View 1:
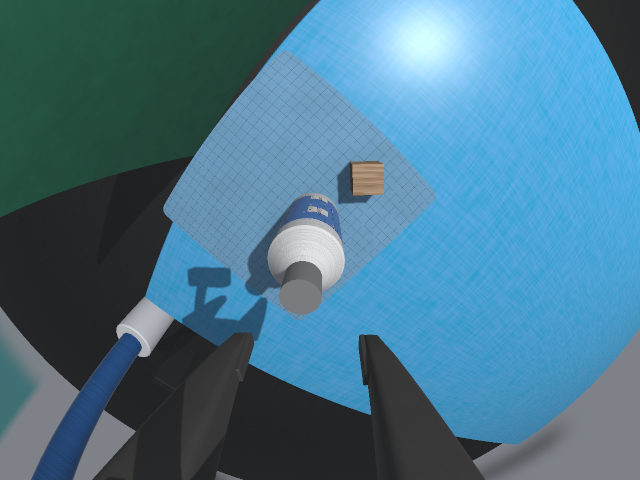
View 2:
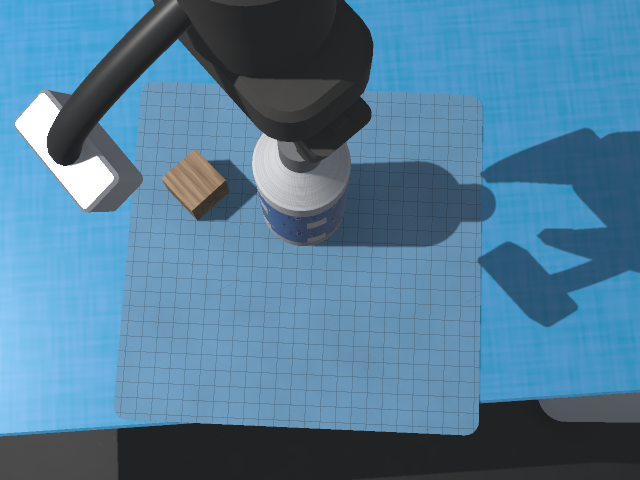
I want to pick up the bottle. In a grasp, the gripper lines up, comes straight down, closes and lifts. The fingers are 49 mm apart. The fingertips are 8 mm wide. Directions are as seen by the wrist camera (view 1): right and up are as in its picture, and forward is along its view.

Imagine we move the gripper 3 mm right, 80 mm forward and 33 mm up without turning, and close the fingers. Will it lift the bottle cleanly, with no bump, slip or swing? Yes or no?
No

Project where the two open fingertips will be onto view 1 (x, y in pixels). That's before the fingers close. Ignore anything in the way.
(281, 256) and (347, 256)

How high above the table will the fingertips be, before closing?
140 mm
